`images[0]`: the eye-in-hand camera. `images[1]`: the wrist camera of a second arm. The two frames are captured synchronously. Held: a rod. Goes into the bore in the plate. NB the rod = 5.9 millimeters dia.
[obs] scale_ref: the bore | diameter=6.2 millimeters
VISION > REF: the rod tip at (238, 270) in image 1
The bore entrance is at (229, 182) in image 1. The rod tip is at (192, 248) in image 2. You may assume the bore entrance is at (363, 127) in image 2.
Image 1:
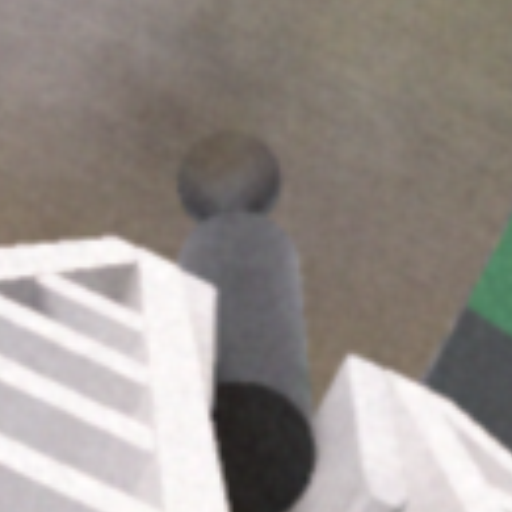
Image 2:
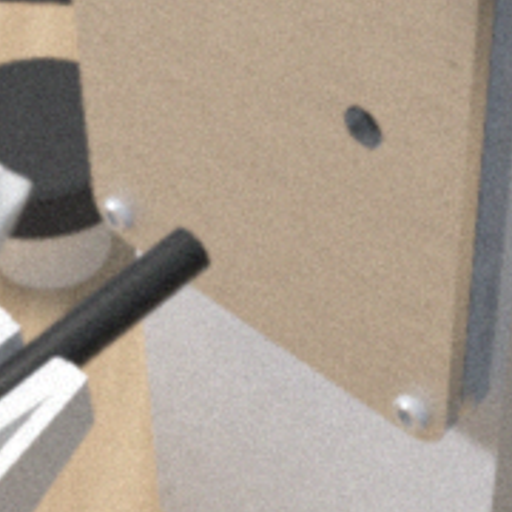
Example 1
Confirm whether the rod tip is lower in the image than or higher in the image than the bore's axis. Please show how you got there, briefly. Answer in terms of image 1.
Tip at (238, 270), bore at (229, 182)
Gap along the axis ≈ 28.5 mm
Pushed straight in, it lands at (213, 171)
Its miss has a component of 10.7 px up in the image
Scale that way ≈ 16.82 px/mm
Offset = 10.7 / 16.82 = 0.6 mm
Final answer: higher
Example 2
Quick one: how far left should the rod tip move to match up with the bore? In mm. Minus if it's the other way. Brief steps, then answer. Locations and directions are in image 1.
Tip at (238, 270), bore at (229, 182)
Gap along the axis ≈ 28.5 mm
Pushed straight in, it lands at (213, 171)
Its miss has a component of 15.9 px left
Scale that way ≈ 17.03 px/mm
Offset = 15.9 / 17.03 = 0.9 mm
Final answer: -0.9
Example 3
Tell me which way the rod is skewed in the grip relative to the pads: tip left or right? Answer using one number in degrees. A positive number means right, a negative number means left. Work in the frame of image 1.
0
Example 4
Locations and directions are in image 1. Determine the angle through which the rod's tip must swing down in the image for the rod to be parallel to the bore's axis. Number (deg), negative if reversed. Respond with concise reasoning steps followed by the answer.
Tip at (238, 270)
20 mm back along its center line: (238, 386)
If it were straight, that would be at (263, 368)
The difference has a component of 17.7 px down in the image
At about 23.49 px/mm, that's 17.7 / 23.49 = 0.8 mm
Its tail end leans asin(0.8 / 20) = 2° that way, so its tip points up in the image
Final answer: 2
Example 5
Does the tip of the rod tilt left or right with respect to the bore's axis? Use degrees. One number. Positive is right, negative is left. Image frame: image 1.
3
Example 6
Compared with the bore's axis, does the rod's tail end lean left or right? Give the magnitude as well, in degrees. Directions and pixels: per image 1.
left, 3°
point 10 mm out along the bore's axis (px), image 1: (238, 213)
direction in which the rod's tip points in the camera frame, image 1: [0.00, -0.24, 0.97]
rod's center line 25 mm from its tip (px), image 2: (27, 376)
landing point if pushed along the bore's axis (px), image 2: (356, 122)
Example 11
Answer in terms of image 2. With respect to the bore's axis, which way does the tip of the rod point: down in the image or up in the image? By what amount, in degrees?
up, 1°
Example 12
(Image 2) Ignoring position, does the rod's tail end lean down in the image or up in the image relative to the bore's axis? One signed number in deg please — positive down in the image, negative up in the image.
1
